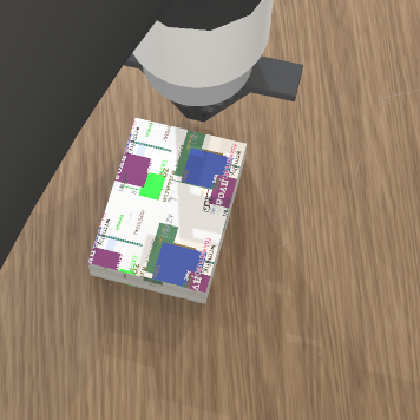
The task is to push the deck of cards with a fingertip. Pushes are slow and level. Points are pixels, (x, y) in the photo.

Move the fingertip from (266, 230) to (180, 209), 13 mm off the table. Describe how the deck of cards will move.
It slides along with almost no turn.
